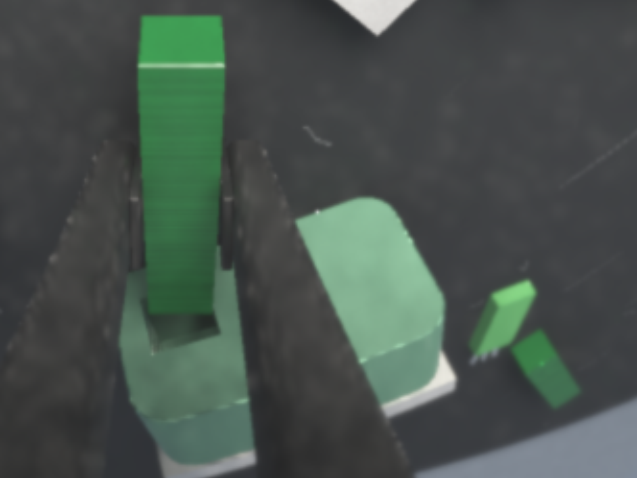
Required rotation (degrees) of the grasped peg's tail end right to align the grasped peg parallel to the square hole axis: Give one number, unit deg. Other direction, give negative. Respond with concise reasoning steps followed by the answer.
Leading end at (180, 289)
50 mm back along its center line: (181, 74)
If it were straight, that would be at (104, 90)
The difference has a component of 77.2 px right
At about 7.58 px/mm, that's 77.2 / 7.58 = 10.2 mm
Its tail end leans asin(10.2 / 50) = 12° that way, so its leading end points left
=> -12

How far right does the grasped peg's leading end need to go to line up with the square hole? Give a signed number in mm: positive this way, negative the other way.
-2.1

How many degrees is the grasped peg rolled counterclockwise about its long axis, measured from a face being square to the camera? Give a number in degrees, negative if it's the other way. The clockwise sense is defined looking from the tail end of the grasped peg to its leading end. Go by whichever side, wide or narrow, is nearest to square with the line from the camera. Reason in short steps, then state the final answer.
Across its leading end, its midline runs from (149, 289) to (212, 289)
Square to the camera, that would run from (149, 289) to (212, 289)
So it's rolled about 0°
=> 0

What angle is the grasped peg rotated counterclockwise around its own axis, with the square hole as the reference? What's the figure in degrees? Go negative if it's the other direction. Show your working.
Across its leading end, its midline runs from (149, 289) to (212, 289)
Matched to the square hole, that would run from (150, 294) to (211, 284)
So it's rolled about 13° clockwise
=> -13

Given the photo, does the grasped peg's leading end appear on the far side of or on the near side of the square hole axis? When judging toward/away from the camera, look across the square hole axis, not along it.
far side

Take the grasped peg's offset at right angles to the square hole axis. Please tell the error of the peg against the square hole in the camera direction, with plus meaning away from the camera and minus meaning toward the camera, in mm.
+2.6 mm

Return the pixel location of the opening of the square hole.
(179, 316)

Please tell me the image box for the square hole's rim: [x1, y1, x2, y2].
[139, 280, 221, 354]

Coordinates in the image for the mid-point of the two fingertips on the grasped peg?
(181, 169)

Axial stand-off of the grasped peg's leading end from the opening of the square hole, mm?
4.2 mm

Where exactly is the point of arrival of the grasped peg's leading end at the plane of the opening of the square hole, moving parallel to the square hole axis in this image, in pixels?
(185, 301)
